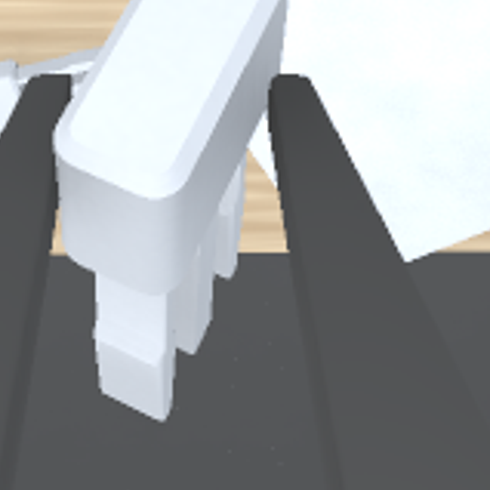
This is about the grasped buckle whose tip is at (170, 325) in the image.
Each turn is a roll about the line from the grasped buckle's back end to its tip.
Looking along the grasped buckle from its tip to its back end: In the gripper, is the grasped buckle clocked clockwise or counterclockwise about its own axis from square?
counterclockwise
